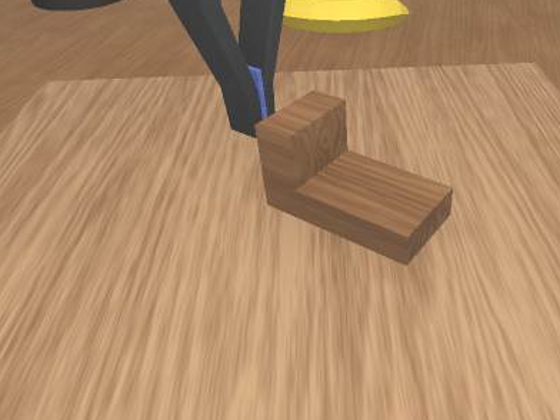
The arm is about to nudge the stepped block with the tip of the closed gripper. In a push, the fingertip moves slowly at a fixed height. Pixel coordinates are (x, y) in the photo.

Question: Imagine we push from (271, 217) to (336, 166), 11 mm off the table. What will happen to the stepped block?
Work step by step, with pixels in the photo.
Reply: In the photo, it goes mostly right.
The center of mass is at (341, 179). Projected to the push's height, it's at (342, 186).
The push's line passes above the center of mass.
Pushing right, above the center of mass, turns it clockwise.
Answer: It slides, and turns clockwise by about 50° (seen from above).
